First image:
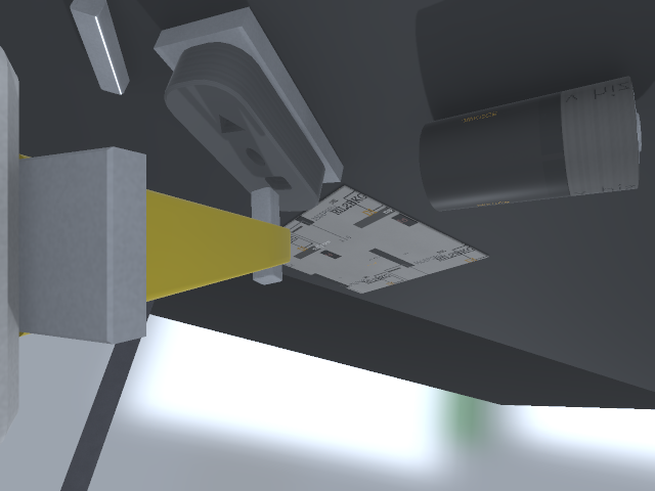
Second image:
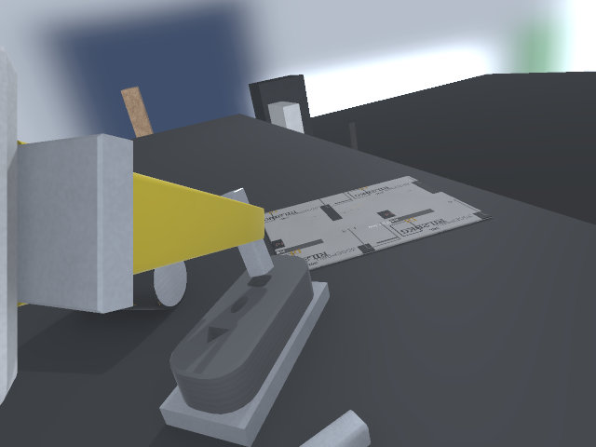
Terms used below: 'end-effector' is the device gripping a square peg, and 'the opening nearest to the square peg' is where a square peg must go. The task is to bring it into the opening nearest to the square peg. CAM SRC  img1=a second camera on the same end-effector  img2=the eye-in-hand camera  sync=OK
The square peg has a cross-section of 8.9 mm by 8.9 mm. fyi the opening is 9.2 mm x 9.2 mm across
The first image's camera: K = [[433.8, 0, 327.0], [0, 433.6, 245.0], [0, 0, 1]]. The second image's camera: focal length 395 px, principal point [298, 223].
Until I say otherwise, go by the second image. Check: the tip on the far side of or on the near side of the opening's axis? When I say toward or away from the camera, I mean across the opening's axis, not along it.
Near side
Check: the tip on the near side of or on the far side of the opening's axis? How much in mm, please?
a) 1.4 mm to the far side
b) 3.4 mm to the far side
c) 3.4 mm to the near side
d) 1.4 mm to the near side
c
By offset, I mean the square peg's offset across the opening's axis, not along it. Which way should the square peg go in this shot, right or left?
It should go left.
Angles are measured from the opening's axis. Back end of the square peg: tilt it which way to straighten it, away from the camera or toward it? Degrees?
Toward the camera, 13°
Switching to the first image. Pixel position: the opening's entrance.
[277, 183]
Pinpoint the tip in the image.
[265, 193]
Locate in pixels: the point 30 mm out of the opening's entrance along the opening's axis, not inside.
[260, 250]
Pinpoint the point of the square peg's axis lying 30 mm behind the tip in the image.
[267, 263]
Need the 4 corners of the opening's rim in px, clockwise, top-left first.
[262, 177], [282, 176], [292, 189], [273, 190]
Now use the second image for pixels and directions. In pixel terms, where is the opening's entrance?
[259, 280]
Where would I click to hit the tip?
[262, 272]
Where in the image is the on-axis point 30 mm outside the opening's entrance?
[243, 218]
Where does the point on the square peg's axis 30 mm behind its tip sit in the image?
[236, 207]
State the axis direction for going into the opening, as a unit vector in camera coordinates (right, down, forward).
[0.18, 0.90, 0.39]
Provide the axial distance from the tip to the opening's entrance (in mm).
5.5 mm
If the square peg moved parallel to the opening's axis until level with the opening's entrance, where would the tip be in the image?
[264, 282]
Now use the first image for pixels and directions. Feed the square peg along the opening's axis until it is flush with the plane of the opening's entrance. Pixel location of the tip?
[268, 181]
